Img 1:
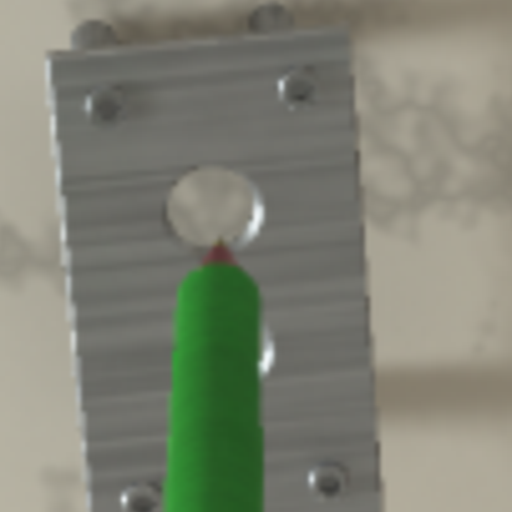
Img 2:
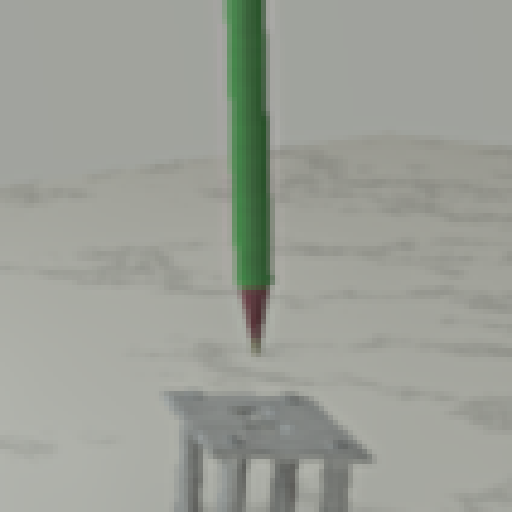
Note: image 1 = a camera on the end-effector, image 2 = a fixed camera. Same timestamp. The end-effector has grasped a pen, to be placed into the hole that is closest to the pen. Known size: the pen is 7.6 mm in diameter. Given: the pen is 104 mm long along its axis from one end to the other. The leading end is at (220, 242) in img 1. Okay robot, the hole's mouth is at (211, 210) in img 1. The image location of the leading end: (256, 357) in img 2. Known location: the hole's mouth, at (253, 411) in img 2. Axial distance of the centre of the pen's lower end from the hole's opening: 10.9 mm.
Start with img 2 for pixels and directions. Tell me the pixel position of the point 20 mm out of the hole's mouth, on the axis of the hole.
(260, 311)

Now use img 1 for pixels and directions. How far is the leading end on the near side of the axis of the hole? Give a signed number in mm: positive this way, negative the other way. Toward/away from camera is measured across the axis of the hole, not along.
0.3

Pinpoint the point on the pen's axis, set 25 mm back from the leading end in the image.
(217, 347)

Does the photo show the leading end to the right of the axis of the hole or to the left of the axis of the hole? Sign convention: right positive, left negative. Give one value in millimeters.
-0.1

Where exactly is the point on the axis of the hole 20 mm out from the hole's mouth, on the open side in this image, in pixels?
(231, 275)

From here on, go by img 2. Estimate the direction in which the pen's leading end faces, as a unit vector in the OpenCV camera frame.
[0.08, 0.98, 0.18]

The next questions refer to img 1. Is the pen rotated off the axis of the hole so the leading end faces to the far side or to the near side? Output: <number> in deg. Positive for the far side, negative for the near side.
-1.7

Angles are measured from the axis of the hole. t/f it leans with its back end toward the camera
false

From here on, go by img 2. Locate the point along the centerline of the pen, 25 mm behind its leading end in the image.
(252, 232)

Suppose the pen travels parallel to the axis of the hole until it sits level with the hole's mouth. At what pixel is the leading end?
(252, 411)

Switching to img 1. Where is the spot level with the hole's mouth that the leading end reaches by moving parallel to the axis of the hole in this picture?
(210, 208)

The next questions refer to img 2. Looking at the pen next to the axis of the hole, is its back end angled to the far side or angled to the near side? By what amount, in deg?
near side, 4.1 degrees

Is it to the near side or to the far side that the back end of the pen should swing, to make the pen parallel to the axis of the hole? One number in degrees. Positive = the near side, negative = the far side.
-4.1
